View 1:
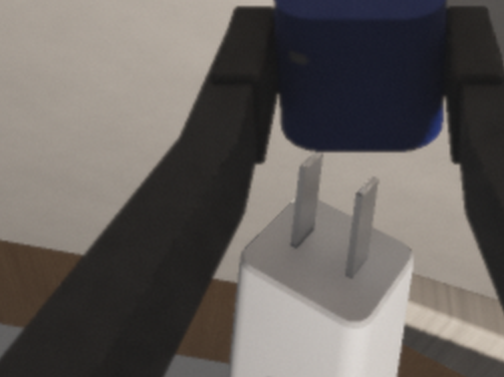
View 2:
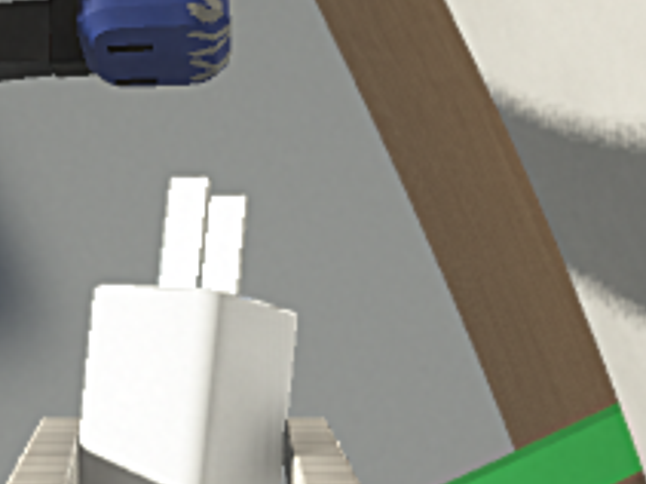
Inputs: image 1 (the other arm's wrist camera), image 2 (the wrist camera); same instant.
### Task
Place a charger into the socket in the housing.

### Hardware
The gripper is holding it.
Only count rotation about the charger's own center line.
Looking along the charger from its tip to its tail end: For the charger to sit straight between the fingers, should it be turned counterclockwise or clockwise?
Counterclockwise
